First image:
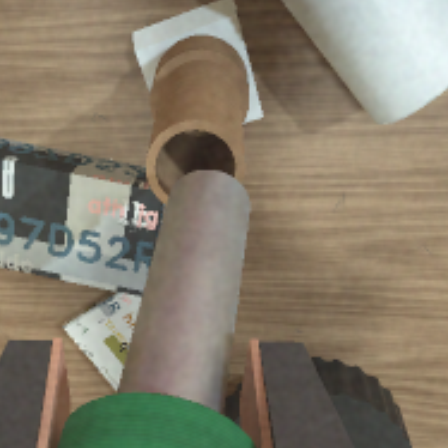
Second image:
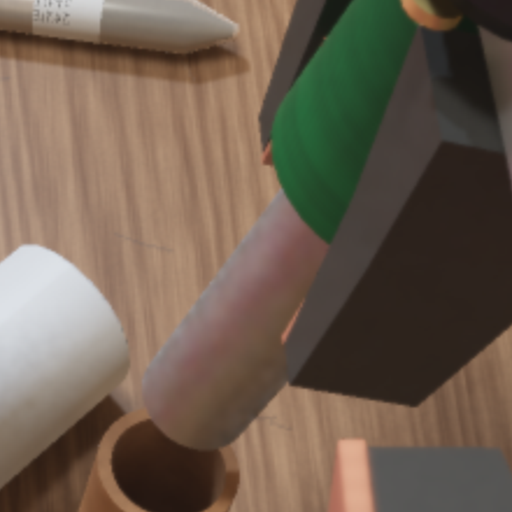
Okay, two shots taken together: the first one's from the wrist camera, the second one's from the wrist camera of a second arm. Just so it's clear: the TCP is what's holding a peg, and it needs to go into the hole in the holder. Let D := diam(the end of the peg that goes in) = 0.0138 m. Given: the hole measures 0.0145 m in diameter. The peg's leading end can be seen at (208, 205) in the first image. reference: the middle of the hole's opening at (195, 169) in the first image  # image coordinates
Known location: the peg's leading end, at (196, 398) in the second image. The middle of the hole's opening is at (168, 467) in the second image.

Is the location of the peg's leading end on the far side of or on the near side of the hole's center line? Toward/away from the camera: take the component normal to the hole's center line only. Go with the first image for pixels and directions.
Far side
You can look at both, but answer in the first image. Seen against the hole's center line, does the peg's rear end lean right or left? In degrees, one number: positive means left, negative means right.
6
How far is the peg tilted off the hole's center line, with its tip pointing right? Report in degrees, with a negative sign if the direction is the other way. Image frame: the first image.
6
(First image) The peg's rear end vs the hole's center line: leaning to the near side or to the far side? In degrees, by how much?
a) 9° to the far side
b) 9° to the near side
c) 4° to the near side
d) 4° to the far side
a
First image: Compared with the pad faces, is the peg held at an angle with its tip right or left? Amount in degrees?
9° right
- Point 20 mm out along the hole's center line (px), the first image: (191, 223)
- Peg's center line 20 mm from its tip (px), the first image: (192, 286)
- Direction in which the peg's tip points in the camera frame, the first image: [0.17, -0.74, 0.65]
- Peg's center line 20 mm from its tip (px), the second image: (262, 316)
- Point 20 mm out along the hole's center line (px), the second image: (203, 375)
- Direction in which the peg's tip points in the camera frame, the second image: [-0.32, 0.42, 0.85]
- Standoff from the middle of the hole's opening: 11.4 mm
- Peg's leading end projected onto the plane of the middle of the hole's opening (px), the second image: (176, 449)
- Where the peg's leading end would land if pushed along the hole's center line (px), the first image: (209, 175)
